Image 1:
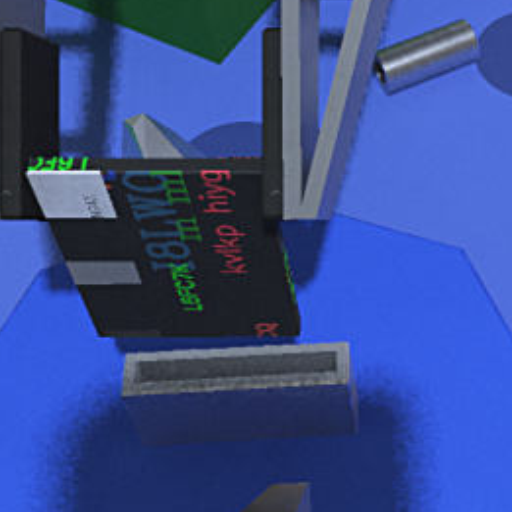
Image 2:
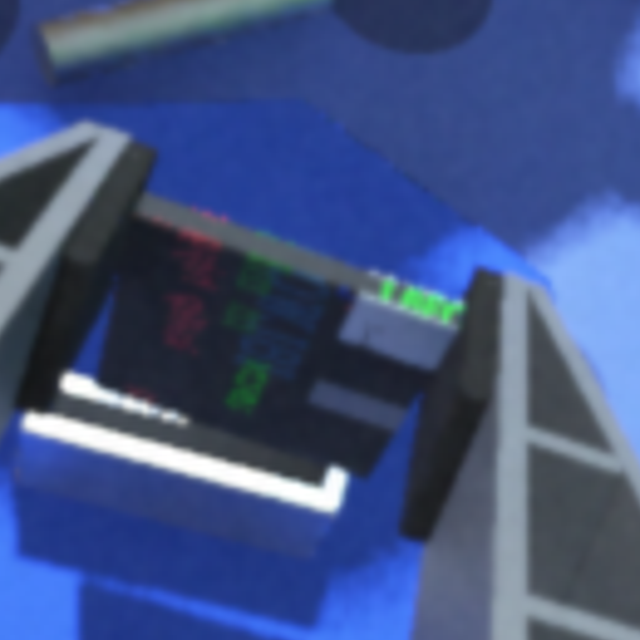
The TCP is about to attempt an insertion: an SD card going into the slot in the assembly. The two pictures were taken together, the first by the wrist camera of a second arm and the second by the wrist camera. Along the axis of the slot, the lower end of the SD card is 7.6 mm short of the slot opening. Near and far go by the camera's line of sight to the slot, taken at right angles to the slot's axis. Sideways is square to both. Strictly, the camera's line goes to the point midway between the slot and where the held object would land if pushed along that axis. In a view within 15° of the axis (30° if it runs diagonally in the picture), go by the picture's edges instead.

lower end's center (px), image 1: (201, 330)
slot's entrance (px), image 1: (235, 366)
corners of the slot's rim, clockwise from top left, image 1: (135, 361), (336, 350), (336, 371), (133, 382)
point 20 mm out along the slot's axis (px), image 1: (208, 276)
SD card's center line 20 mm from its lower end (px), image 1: (169, 233)
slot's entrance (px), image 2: (191, 439)
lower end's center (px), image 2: (235, 425)
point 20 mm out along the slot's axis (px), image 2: (223, 349)
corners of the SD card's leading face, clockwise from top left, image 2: (101, 368), (373, 459), (367, 481), (92, 390)
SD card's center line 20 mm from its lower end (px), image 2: (274, 329)
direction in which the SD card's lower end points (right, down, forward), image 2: [-0.33, 0.44, 0.83]
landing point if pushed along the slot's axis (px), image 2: (223, 456)
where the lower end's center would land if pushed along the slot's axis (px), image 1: (211, 362)
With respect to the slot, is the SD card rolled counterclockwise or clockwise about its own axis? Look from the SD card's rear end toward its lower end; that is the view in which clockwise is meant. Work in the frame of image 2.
clockwise
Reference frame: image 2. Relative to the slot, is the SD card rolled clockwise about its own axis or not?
yes
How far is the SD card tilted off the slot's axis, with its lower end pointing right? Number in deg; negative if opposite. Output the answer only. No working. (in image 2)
0.0
